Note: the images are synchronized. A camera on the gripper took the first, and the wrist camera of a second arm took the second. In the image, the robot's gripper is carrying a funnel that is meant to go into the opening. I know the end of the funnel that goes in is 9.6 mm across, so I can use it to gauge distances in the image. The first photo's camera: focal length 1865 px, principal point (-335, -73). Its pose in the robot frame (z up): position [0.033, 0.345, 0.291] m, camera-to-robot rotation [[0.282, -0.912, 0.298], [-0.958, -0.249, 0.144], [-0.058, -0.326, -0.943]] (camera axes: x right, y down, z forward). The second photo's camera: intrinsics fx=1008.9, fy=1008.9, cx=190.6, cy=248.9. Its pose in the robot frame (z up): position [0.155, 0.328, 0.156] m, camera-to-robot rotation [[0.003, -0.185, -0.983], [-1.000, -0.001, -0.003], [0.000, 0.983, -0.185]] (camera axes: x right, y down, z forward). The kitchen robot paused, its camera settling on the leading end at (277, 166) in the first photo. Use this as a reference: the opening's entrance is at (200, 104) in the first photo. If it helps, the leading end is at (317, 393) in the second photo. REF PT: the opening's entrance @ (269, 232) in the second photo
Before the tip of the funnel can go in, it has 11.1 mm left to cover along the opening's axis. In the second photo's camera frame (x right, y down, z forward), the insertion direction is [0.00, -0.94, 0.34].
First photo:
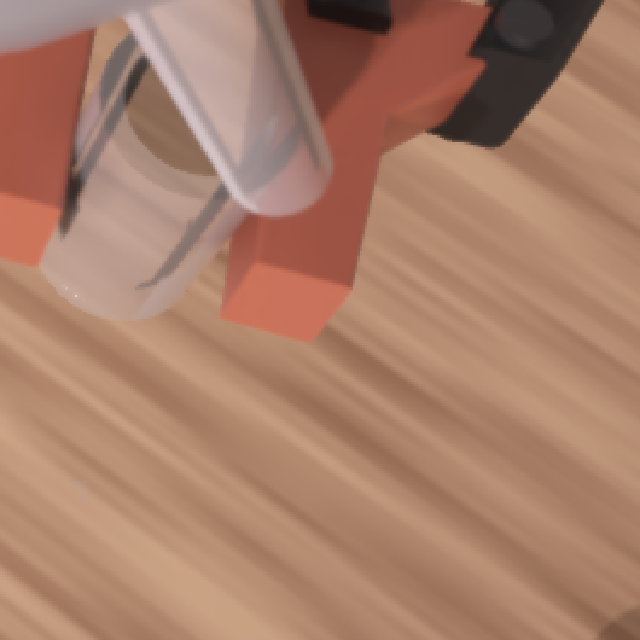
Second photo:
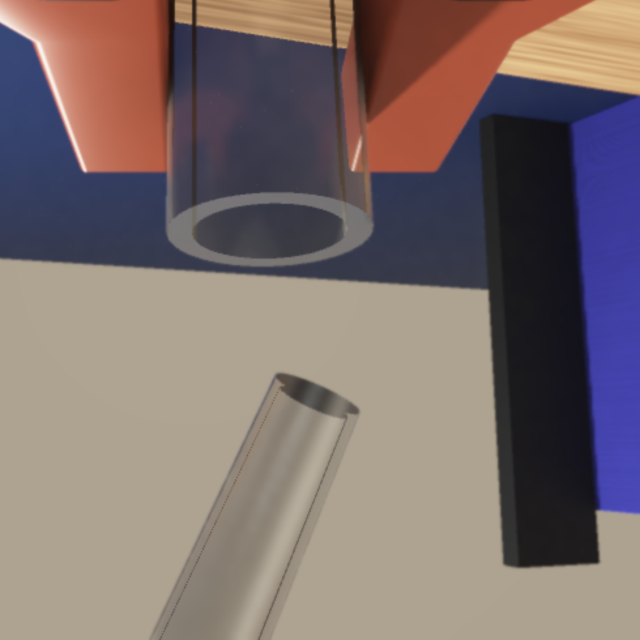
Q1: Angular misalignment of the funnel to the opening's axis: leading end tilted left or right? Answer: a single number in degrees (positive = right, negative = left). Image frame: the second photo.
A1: 25
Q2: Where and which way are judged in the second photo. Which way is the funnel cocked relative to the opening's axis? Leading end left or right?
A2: right
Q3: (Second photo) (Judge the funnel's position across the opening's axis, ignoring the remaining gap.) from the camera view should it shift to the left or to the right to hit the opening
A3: to the left
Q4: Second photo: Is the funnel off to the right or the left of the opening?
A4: It's off to the right.
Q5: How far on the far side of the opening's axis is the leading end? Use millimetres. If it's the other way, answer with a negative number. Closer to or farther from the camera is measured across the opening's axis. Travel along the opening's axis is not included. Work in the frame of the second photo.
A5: 9.1
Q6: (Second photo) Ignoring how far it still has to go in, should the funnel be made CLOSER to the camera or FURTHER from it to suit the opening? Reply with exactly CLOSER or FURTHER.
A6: CLOSER
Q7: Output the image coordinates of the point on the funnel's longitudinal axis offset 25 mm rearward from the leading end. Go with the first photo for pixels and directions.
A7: (204, 13)
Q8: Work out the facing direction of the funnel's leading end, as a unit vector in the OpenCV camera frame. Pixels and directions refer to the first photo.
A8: [0.43, 0.49, 0.76]
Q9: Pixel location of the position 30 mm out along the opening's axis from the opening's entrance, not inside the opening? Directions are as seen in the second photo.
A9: (280, 638)
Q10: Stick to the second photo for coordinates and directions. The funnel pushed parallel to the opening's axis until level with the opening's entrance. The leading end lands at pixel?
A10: (311, 268)
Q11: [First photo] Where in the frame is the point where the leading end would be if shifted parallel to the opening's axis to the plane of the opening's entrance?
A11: (238, 216)
